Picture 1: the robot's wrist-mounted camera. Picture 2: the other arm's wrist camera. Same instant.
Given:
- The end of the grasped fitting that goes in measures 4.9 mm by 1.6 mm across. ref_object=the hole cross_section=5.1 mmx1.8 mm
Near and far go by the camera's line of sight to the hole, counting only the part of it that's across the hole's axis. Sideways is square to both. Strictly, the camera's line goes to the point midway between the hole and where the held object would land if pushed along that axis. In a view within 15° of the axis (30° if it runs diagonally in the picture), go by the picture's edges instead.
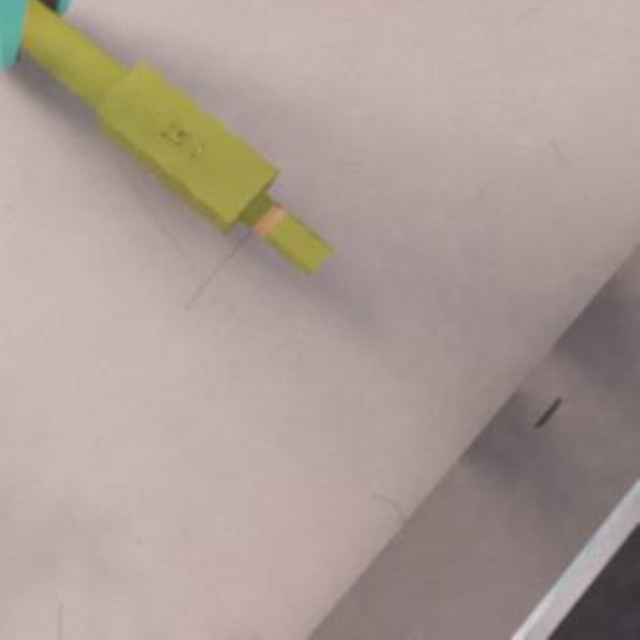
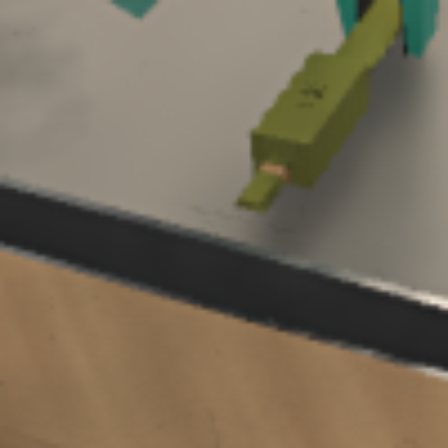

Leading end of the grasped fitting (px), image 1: [322, 262]
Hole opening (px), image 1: [549, 413]
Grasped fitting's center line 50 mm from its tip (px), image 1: [36, 29]
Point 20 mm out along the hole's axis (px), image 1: [406, 292]
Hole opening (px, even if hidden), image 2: [177, 347]
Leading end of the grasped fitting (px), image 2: [249, 205]
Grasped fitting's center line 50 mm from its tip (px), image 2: [381, 23]
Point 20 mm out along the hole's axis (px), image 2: [242, 247]
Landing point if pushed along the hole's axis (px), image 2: [154, 348]
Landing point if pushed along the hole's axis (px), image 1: [524, 434]

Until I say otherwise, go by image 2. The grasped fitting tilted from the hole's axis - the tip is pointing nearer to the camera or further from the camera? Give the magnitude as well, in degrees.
Nearer, 4°

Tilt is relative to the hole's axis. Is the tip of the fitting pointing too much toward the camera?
Yes

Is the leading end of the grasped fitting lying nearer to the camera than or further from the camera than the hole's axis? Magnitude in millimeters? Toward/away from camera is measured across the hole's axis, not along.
Further, 2.9 mm

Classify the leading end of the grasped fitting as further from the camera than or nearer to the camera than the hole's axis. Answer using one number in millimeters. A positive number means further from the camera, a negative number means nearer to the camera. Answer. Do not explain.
2.9

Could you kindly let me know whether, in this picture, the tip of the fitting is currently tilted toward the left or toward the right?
The tip is tilted toward the left.

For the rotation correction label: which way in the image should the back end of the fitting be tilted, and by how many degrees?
Left, 2°
